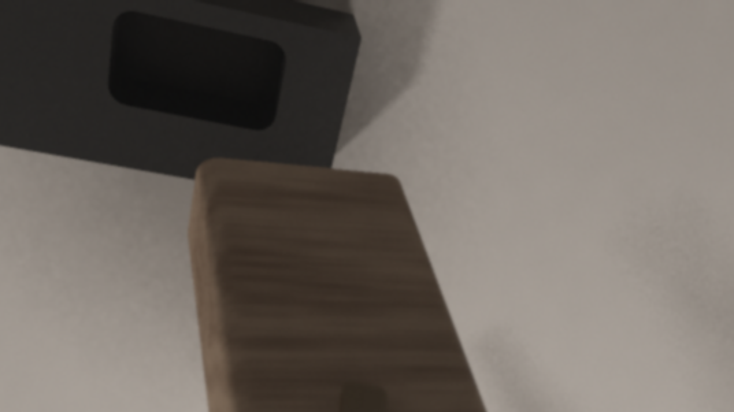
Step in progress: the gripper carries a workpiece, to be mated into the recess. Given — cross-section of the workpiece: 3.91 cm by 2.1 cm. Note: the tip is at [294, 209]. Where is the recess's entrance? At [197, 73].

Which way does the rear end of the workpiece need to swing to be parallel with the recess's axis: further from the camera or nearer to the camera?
nearer
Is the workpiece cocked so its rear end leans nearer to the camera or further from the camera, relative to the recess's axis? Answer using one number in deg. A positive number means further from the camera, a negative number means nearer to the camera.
+12
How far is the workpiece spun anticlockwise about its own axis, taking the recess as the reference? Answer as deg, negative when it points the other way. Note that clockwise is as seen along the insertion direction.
+1
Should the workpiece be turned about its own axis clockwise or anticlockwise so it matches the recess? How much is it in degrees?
clockwise, 1°
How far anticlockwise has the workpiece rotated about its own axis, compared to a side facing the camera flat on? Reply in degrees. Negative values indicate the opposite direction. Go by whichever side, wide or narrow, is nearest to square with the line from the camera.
-22
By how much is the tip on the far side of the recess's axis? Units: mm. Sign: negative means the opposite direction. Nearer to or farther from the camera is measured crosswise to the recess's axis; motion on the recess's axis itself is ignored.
+2.6
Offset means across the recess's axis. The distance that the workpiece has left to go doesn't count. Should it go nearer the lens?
Yes
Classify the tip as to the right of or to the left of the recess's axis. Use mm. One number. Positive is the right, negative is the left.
+21.6
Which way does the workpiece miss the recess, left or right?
right
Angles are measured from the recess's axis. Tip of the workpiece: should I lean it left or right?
Right.
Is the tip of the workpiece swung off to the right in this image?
No.
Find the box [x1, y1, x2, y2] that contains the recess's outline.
[106, 6, 289, 133]
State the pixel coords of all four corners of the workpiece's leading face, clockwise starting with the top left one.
[200, 157], [401, 175], [375, 254], [188, 242]
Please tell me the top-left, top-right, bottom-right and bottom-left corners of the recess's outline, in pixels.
[114, 6], [289, 44], [272, 133], [106, 101]
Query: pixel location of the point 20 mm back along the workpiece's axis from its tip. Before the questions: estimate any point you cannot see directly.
[312, 280]
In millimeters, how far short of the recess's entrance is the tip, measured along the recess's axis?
67.0 mm
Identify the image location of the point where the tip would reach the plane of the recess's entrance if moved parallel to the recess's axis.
[285, 91]
